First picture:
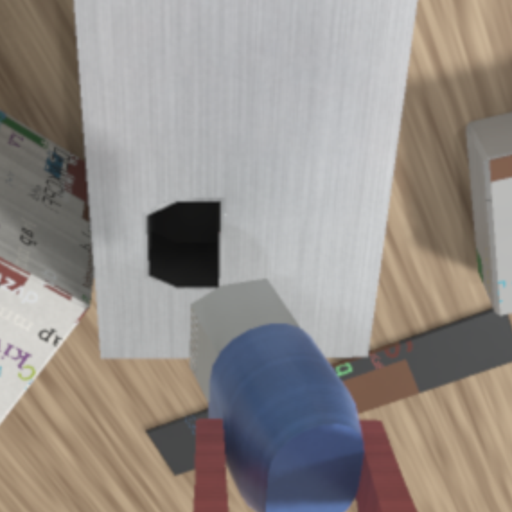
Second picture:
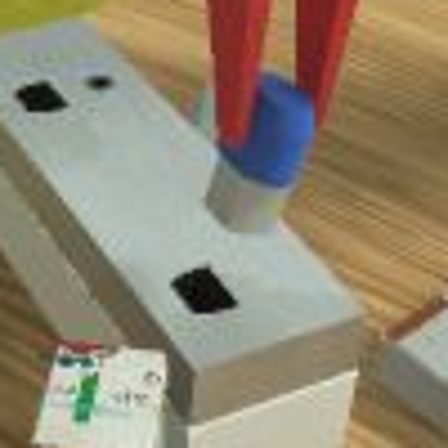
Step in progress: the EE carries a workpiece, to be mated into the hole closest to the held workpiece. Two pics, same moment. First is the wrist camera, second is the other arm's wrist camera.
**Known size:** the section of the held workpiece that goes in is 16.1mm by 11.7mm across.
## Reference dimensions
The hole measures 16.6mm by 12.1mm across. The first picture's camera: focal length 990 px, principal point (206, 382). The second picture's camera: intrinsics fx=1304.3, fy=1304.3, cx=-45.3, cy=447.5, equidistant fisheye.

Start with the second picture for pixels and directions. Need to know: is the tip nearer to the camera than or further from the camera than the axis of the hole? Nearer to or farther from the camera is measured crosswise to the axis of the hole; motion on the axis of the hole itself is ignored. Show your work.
The second picture: tip at (234, 217), hole at (202, 291)
The first picture: tip at (226, 328), hole at (183, 246)
Let g be the gap along the axis, d the offset away from the second picture's camera, and s the offset to the right in the second picture
s ≈ 6.0 mm
In the second picture it looks 18.0 mm out along the axis: 0.76 g + 0.65 d - 0.01 s = 18.0
In the first picture it looks 12.3 mm out along the axis: 0.52 g - 0.72 d + 0.46 s = 12.3
Solving: g = 21.7 mm, d = 2.4 mm
=> further

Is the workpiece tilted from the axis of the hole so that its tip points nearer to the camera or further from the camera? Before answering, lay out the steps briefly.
If it were straight, the workpiece would be seen about 53° from end-on
It's seen about 63° from end-on
Its back end leans 63 - 53 = 10° further from the camera, so its tip points nearer to the camera
=> nearer

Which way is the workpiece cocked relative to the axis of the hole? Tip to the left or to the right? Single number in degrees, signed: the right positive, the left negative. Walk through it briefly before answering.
Tip at (234, 217)
30 mm back along its center line: (275, 105)
If it were straight, that would be at (243, 109)
The difference has a component of 32.1 px to the right
At about 4.5 px/mm, that's 32.1 / 4.5 = 7.1 mm
Its back end leans asin(7.1 / 30) = 14° that way, so its tip points to the left
=> -14

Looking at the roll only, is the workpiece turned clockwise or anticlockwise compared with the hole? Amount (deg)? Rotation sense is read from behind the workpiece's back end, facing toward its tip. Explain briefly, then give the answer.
Across its tip, its midline runs from (213, 217) to (253, 217)
Matched to the hole, that would run from (213, 217) to (253, 216)
So it's rolled about 1° clockwise
=> clockwise, 1°
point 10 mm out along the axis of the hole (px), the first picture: (183, 279)
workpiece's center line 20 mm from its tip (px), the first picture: (274, 411)
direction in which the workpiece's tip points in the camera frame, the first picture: [-0.31, -0.60, 0.74]
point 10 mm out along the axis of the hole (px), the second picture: (205, 259)
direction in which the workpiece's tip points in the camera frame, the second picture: [-0.20, 0.74, 0.64]
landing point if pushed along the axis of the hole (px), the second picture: (227, 287)
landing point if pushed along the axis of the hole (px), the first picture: (222, 252)

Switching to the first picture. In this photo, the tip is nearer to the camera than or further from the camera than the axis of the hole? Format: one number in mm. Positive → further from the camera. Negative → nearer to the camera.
1.5

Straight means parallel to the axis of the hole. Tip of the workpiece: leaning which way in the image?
Left
